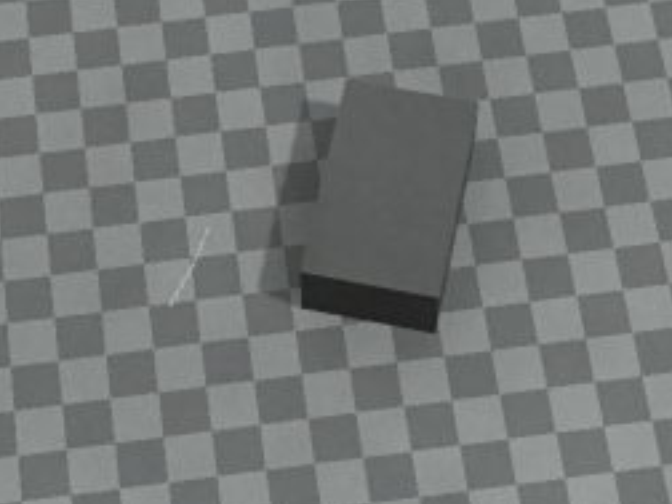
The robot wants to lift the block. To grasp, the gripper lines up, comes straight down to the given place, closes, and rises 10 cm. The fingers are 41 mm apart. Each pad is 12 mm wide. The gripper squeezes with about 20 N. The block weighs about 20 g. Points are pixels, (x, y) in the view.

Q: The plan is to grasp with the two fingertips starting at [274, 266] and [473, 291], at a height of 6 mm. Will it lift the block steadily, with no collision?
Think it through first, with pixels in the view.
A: Way in: clear.
The fingers overlap it by 11 mm from their tips.
Width at the pads: 28 mm
Once gripped, the pads press on it head-on.
Weight: about 20 g
Center of mass: [390, 204], 16 mm horizontally from the middle of where it's gripped
The pads can hold that.
Answer: Yes.
